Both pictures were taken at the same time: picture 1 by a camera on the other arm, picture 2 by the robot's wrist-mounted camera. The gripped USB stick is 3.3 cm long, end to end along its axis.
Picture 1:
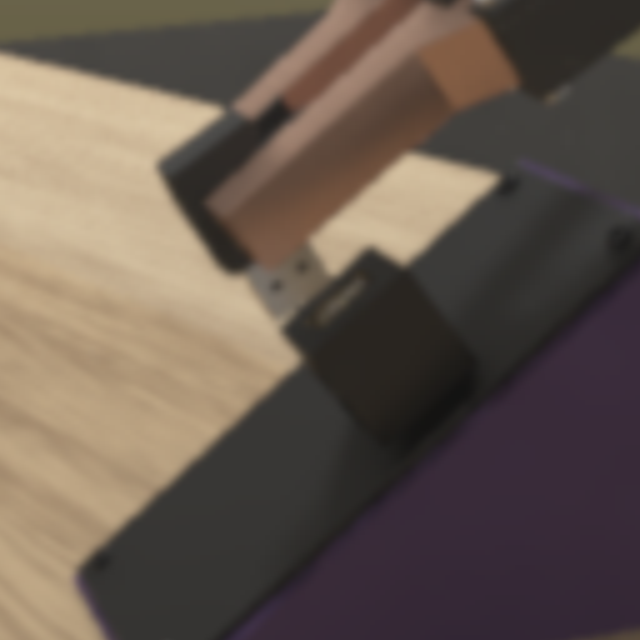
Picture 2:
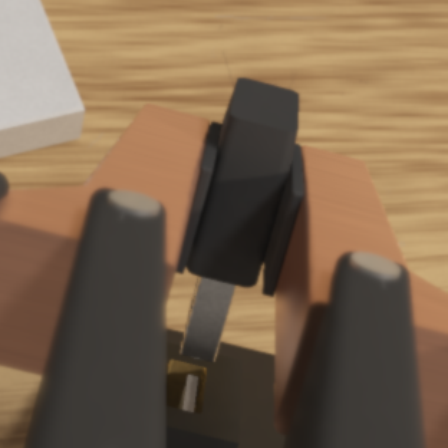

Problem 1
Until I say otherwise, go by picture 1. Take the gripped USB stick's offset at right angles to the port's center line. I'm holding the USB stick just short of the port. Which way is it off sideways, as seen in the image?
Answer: Left.

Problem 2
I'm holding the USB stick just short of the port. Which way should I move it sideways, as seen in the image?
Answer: Right.

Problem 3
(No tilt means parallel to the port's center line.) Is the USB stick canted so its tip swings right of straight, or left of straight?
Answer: Left

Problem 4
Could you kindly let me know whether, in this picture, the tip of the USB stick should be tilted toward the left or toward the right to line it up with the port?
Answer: The tip should be tilted toward the right.

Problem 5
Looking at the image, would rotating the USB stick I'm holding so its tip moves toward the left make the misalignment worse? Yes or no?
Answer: Yes
